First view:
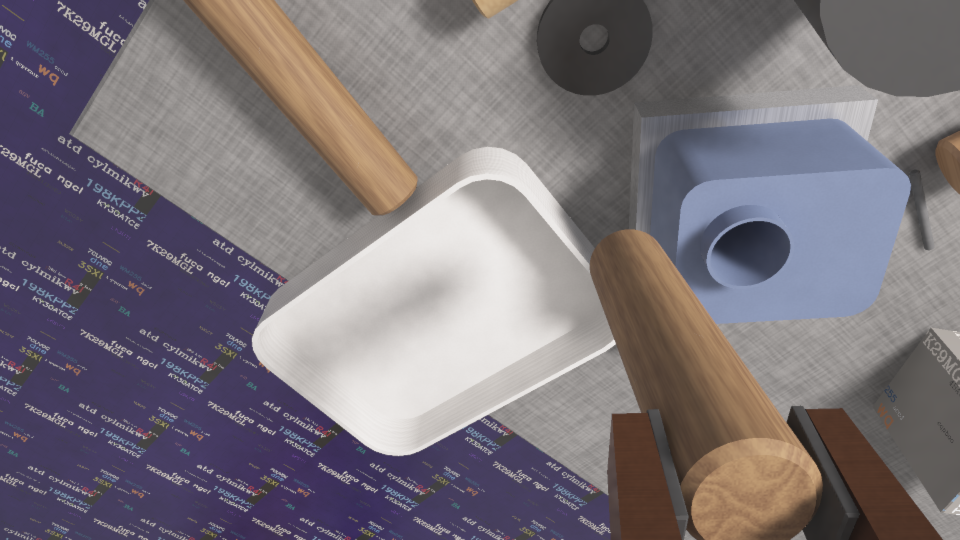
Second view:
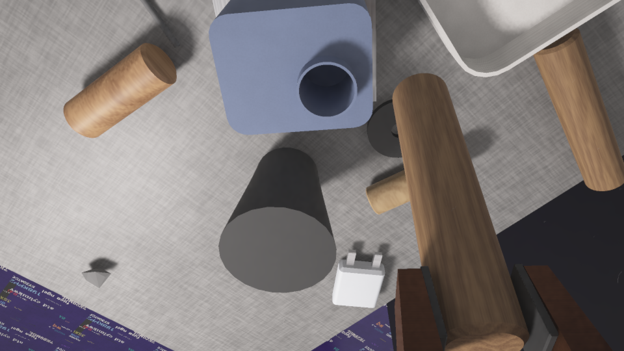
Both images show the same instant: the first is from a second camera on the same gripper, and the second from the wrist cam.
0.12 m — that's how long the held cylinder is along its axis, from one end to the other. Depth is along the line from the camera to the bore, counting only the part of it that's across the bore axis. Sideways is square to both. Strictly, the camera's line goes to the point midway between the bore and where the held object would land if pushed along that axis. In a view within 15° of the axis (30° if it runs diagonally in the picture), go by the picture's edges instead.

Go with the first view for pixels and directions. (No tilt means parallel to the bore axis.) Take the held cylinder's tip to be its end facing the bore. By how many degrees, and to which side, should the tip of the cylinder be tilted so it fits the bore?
6.1° to the right
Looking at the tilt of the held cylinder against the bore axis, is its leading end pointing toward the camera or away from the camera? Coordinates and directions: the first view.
away
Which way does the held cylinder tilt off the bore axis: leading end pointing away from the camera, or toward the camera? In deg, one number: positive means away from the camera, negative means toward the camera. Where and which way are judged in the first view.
11.1
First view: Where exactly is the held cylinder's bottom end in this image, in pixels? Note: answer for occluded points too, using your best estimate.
[625, 262]
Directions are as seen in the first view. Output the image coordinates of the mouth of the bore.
[750, 254]
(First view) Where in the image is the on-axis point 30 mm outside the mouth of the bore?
[780, 306]
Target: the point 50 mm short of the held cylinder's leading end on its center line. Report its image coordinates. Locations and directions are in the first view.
[659, 327]
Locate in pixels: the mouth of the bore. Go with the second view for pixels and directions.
[326, 91]
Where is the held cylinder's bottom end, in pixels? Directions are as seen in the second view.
[419, 93]
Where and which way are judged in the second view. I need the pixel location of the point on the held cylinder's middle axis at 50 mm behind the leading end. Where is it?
[438, 169]
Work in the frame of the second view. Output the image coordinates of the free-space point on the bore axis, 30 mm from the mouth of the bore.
[327, 119]
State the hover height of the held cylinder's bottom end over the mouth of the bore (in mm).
4.4 mm
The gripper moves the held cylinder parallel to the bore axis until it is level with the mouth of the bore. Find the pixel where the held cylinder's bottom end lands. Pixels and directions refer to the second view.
[417, 90]
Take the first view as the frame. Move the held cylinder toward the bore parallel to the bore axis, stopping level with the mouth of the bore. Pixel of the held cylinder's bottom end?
[623, 255]
